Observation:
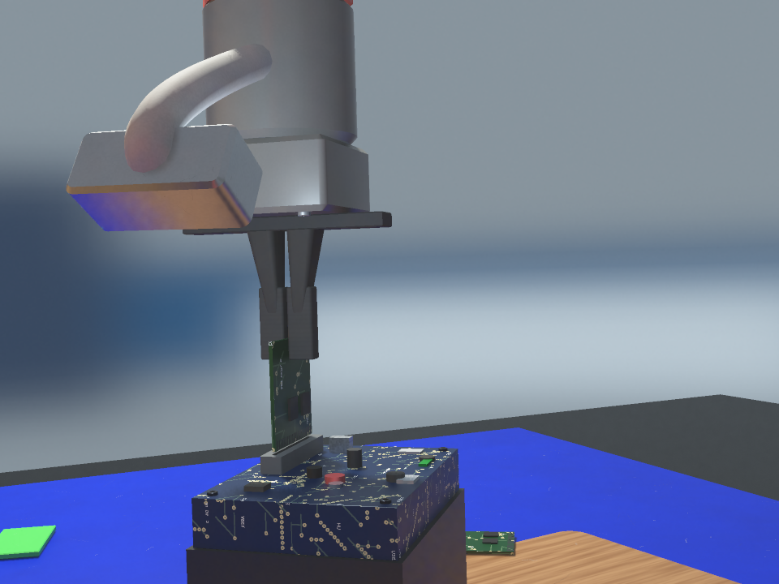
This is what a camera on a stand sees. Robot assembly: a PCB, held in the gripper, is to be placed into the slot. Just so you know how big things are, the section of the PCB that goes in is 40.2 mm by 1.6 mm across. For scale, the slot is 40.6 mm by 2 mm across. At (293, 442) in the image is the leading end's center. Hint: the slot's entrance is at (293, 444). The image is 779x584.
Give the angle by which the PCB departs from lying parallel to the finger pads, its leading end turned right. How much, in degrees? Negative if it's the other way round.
0
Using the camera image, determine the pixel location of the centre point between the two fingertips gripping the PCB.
(290, 358)
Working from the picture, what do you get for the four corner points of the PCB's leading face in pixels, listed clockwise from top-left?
(272, 452), (308, 433), (311, 433), (275, 452)
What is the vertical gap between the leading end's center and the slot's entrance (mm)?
1.1 mm
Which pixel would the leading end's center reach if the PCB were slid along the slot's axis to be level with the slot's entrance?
(293, 444)
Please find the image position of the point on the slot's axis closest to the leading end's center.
(293, 442)
